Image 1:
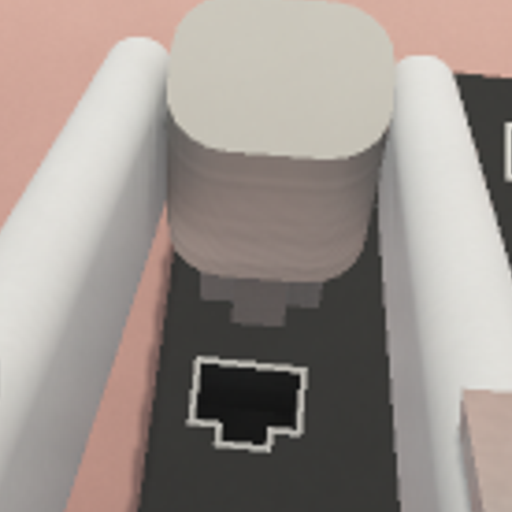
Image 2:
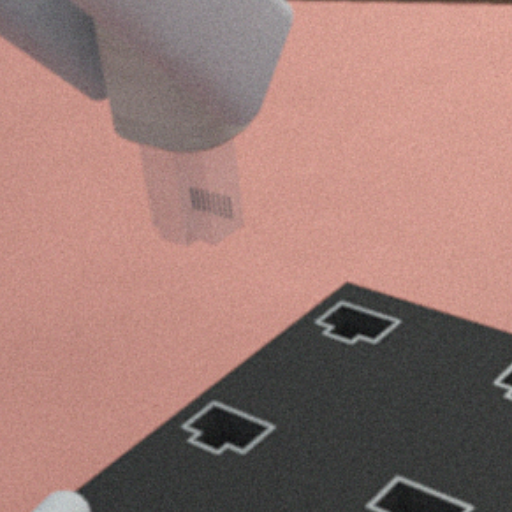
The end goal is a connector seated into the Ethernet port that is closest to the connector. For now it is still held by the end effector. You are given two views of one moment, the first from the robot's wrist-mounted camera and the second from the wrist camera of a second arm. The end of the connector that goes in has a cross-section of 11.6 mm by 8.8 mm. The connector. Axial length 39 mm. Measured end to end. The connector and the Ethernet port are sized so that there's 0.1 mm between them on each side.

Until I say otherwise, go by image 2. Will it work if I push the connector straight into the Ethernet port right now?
Yes. It's lined up and straight, so slide it straight in.
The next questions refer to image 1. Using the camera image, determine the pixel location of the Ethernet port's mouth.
x=248, y=396
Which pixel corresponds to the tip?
x=261, y=273
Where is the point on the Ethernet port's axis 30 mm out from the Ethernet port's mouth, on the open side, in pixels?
x=258, y=296
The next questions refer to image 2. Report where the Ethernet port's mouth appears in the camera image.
x=228, y=427
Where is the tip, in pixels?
x=198, y=227
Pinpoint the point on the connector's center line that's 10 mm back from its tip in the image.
x=188, y=161
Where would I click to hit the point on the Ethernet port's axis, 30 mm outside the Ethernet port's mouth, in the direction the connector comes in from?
x=203, y=263
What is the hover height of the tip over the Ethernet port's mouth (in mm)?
35.9
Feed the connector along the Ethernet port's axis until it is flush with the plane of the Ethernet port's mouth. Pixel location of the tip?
x=228, y=427
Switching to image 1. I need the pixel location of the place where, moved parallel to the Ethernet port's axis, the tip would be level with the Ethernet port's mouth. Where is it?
x=248, y=396
